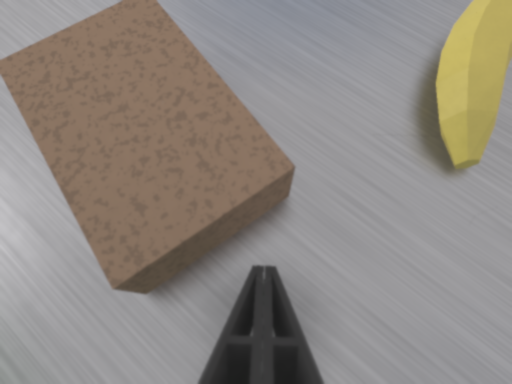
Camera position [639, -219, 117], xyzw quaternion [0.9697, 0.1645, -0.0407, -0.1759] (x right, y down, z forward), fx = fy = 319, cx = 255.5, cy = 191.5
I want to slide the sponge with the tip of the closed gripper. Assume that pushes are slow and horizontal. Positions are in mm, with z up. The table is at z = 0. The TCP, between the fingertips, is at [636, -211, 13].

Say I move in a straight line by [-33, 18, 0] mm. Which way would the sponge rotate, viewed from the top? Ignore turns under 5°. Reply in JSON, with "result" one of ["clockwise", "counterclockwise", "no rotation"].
{"result": "no rotation"}
